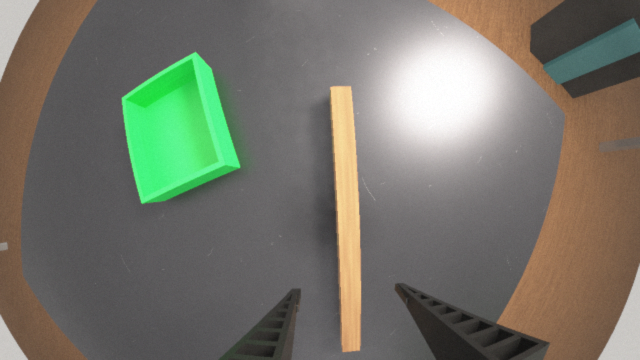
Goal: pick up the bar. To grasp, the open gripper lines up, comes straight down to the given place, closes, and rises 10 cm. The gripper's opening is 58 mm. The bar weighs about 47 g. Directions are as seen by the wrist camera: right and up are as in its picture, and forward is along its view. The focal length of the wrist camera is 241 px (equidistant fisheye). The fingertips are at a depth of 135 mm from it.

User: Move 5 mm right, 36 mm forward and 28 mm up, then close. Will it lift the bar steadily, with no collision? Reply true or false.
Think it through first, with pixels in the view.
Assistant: Open fingertips: [311, 234] and [389, 232]
Their height above the table: 29 mm
Way in: clear.
Between the pads: nothing. They close 9 mm short of it.
Answer: false

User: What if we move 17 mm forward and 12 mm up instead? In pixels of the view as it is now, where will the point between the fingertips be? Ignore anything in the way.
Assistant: [346, 262]

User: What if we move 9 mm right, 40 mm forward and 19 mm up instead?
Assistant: [355, 244]

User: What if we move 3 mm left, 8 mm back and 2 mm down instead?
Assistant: [345, 299]

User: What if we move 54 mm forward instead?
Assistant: [341, 262]

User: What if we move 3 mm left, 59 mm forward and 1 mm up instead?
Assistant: [337, 259]

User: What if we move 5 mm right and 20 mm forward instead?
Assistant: [353, 277]

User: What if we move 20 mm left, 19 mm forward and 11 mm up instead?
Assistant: [316, 263]

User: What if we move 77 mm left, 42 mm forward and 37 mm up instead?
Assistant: [242, 219]
